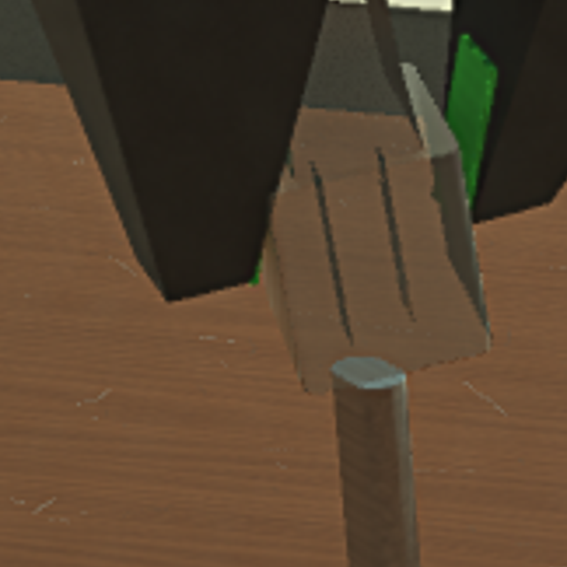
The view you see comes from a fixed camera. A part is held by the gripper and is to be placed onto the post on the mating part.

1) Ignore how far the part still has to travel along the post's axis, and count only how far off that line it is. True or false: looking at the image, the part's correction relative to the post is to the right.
False
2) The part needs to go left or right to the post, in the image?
Left
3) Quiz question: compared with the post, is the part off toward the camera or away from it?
Toward it
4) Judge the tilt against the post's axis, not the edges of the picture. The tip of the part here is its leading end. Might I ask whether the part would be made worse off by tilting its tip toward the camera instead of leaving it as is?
No
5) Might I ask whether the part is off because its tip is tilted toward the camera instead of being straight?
No
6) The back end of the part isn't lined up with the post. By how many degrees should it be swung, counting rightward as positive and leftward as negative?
+5°
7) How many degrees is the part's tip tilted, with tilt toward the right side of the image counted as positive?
5°
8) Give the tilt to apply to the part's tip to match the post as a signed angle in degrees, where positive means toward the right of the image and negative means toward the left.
-5°
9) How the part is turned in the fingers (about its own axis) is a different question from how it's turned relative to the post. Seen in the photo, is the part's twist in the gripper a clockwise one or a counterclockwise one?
It's a clockwise twist.
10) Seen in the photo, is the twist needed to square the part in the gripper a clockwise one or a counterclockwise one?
It's a counterclockwise twist.
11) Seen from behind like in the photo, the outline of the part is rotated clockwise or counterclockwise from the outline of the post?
clockwise
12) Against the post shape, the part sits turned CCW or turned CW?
CW
